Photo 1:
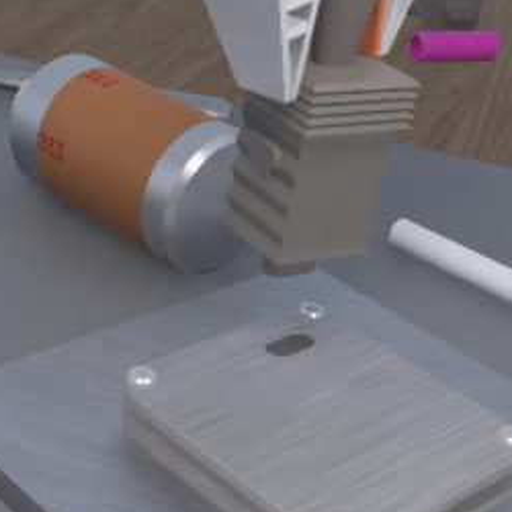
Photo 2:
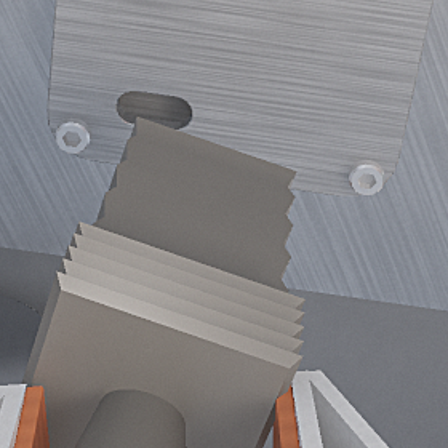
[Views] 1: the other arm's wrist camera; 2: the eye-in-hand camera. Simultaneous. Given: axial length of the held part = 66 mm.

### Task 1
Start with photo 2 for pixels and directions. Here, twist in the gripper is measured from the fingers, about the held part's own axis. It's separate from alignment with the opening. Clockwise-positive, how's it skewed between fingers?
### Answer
+19°
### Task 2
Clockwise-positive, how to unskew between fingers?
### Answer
-19°
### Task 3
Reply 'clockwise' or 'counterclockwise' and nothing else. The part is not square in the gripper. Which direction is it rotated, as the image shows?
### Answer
clockwise
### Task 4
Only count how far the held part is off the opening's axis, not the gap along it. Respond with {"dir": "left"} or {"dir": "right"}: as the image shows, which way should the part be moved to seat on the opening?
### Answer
{"dir": "left"}
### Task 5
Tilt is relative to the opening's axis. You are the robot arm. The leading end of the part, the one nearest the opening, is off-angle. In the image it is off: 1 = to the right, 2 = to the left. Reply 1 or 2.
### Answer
1
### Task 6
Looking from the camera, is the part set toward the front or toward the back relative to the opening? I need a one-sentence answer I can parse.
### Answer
It is set toward the front.
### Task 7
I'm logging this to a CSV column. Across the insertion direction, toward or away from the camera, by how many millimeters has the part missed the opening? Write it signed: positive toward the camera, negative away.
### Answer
5.2
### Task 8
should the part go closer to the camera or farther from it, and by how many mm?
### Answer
farther from the camera, 5.2 mm
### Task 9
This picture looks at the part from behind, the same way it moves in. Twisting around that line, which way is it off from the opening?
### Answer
Clockwise.
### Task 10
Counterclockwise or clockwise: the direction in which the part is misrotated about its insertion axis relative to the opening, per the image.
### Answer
clockwise
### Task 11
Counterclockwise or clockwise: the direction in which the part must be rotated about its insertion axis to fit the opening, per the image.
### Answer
counterclockwise
